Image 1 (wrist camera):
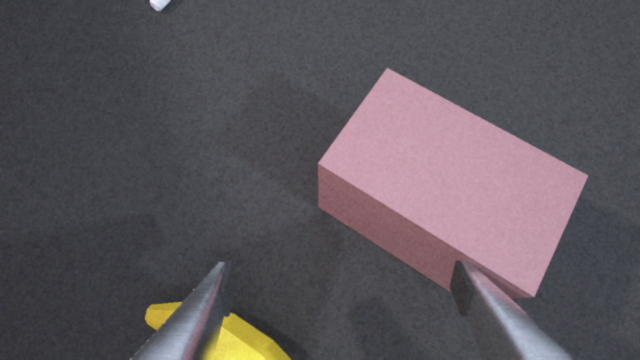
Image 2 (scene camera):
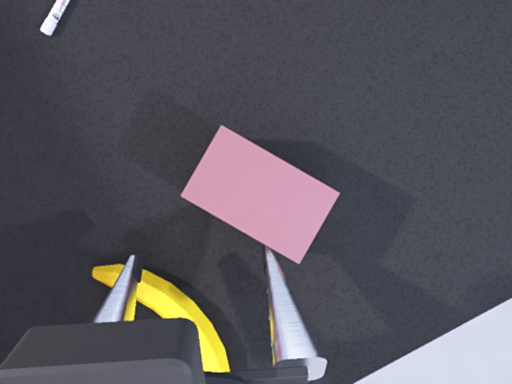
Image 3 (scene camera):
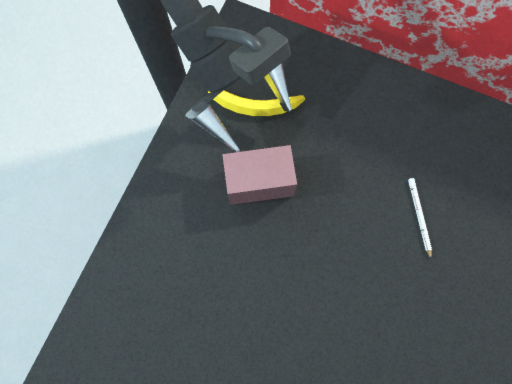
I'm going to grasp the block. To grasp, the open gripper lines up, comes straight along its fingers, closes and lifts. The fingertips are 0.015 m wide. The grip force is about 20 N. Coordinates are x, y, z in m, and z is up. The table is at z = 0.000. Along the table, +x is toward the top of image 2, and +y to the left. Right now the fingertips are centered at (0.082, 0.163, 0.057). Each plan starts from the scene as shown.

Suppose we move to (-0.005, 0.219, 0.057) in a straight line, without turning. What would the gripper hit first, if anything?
Nothing

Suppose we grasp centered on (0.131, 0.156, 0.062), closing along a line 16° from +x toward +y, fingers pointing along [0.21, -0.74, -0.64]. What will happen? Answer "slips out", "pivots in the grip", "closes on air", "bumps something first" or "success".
slips out

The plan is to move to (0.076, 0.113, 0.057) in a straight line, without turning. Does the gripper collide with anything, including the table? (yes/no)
yes
